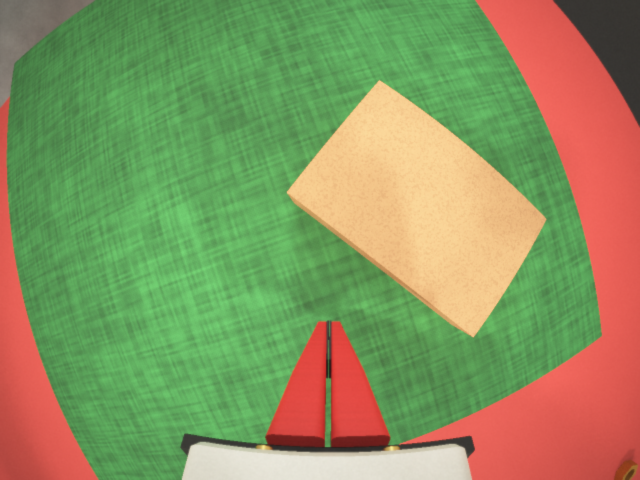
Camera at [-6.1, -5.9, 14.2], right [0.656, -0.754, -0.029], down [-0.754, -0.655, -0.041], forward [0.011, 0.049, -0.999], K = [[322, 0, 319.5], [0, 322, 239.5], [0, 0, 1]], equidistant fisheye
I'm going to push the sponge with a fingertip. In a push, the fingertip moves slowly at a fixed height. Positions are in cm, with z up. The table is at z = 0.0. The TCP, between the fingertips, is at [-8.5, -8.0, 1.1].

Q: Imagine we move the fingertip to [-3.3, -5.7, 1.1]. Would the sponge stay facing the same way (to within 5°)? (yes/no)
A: no
